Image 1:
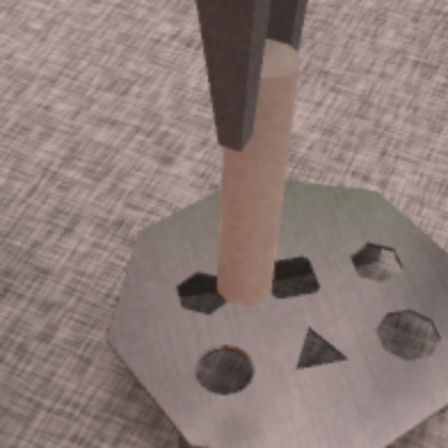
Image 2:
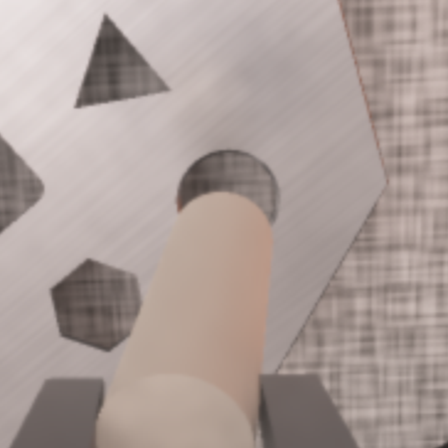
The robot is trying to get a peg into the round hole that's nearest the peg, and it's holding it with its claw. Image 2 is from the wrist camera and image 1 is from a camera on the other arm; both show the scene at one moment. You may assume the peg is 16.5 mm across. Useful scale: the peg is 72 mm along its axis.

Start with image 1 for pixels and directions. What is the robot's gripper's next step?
Swing the peg's rear end 2.1° left and 4.4° to the near side, pivoting on its tip. Move the peg 5.6 mm left. Then slide it straight in.
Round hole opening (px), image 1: (224, 369)
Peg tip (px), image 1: (244, 285)
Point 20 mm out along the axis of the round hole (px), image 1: (225, 334)
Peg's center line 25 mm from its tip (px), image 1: (249, 220)
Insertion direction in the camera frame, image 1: [-0.01, 0.52, 0.85]
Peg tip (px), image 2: (221, 241)
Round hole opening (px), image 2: (228, 200)
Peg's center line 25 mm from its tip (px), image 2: (209, 292)
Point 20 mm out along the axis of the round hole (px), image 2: (230, 228)
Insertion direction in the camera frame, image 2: [0.02, -0.33, 0.94]
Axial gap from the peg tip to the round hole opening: 45.2 mm
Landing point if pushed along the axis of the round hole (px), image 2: (217, 175)
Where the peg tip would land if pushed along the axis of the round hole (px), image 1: (240, 370)

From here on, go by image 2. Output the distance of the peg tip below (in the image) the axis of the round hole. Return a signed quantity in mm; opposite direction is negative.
-5.1

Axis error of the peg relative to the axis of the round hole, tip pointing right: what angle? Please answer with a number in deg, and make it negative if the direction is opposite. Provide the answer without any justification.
+4.9

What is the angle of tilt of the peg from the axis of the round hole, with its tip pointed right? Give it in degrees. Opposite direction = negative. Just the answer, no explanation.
+4.9
